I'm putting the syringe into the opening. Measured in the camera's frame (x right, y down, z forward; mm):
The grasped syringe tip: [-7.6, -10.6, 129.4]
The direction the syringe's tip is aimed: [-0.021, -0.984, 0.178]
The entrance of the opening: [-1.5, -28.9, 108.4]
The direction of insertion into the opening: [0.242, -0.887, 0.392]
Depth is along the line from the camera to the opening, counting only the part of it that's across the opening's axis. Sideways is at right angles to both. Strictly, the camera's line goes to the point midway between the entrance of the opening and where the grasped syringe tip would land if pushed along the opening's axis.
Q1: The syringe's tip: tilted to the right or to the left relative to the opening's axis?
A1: Left
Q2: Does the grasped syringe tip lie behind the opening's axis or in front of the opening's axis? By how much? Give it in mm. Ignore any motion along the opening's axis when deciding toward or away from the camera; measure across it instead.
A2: Behind, 26.9 mm
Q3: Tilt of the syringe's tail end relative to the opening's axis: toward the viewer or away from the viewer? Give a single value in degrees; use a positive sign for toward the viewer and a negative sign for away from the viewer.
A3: -11
